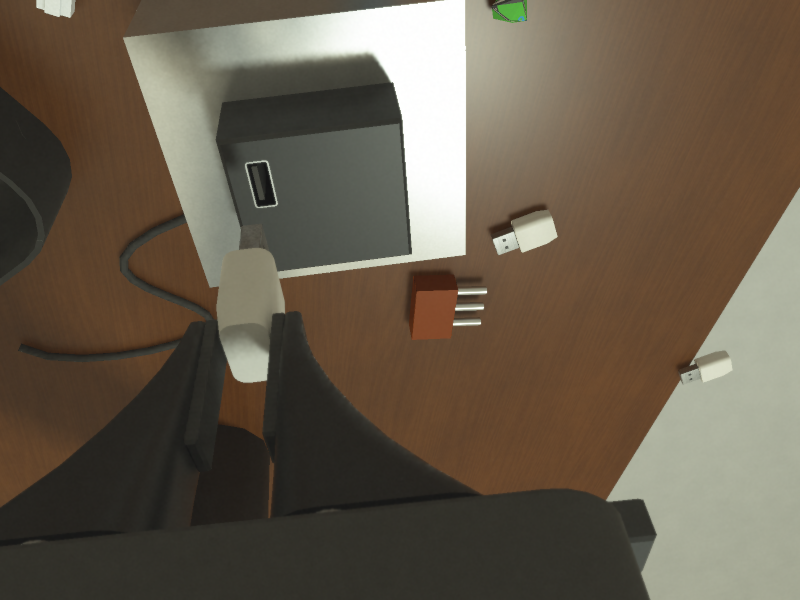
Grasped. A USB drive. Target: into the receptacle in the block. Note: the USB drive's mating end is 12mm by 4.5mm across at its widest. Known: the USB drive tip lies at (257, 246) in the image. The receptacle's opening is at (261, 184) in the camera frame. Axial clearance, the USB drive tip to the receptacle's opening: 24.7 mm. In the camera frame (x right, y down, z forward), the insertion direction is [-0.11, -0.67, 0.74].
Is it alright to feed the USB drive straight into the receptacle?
Yes. It's lined up and straight, so push it straight in.
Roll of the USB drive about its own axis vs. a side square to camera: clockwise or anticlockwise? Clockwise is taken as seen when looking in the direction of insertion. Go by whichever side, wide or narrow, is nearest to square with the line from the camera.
anticlockwise
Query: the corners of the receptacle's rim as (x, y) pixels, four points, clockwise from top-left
(246, 163), (266, 161), (276, 204), (257, 207)
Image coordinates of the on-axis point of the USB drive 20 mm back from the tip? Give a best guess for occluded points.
(253, 309)
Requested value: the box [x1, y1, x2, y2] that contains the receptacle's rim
[246, 161, 276, 207]
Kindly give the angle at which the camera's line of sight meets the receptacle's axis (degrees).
32.4
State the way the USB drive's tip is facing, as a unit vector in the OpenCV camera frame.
[-0.11, -0.67, 0.74]
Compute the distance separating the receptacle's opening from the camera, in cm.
16.9 cm
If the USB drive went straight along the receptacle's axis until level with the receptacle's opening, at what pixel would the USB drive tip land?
(261, 184)
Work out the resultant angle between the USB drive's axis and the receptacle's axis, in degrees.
0.3
